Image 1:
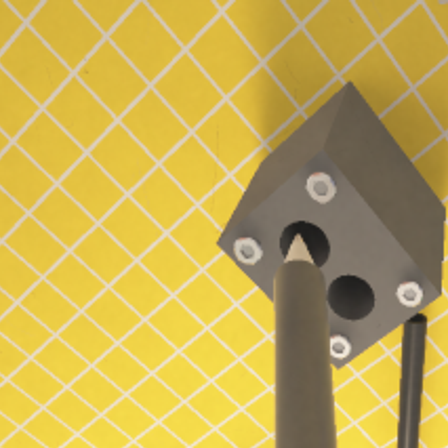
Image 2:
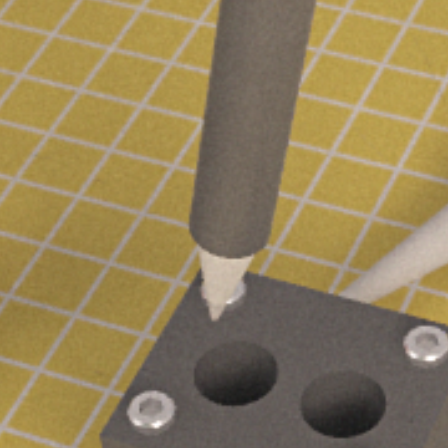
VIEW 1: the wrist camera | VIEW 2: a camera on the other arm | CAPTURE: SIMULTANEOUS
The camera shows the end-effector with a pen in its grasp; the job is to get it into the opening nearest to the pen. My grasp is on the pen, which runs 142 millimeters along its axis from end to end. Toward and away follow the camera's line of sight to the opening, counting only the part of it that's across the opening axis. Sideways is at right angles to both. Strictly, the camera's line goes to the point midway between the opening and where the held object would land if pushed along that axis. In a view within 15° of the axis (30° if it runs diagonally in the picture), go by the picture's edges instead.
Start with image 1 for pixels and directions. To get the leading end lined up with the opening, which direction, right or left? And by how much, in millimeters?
right, 2.2 mm

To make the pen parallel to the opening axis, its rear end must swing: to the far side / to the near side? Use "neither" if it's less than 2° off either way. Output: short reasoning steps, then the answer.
Leading end at (298, 236)
50 mm back along its center line: (303, 375)
If it were straight, that would be at (257, 345)
The difference has a component of 13.0 px to the far side
At about 4.57 px/mm, that's 13.0 / 4.57 = 2.8 mm
Its rear end leans asin(2.8 / 50) = 3° that way, so its leading end points to the near side
So: near side

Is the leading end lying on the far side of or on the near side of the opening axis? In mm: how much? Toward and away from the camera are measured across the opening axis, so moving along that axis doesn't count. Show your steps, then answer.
Image 1: leading end at (298, 236), opening at (304, 246)
Image 2: leading end at (214, 317), opening at (235, 373)
Let g be the gap along the axis, d the offset away from image 1's camera, and s the offset to the right in image 1
s ≈ -2.2 mm
In image 1 it looks -1.4 mm out along the axis: 0.42 g + 0.91 d + 0.01 s = -1.4
In image 2 it looks 8.1 mm out along the axis: 0.65 g - 0.76 d - 0.04 s = 8.1
Solving: g = 6.9 mm, d = -4.7 mm
So: near side, 4.7 mm

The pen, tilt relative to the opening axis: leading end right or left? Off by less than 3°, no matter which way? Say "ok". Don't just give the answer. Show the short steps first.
Leading end at (298, 236)
50 mm back along its center line: (303, 375)
If it were straight, that would be at (257, 345)
The difference has a component of 54.5 px right
At about 5.58 px/mm, that's 54.5 / 5.58 = 9.8 mm
Its rear end leans asin(9.8 / 50) = 11° that way, so its leading end points left
So: left
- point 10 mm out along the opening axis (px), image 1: (298, 264)
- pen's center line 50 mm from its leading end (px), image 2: (259, 51)
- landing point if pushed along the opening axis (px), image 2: (219, 349)
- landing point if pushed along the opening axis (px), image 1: (302, 224)
